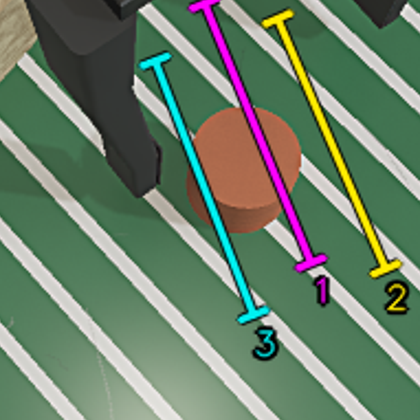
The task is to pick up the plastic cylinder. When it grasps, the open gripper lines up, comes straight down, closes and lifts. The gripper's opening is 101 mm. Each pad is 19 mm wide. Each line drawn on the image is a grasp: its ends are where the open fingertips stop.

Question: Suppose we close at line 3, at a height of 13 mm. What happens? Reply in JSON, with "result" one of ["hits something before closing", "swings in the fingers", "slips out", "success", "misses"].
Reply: {"result": "success"}
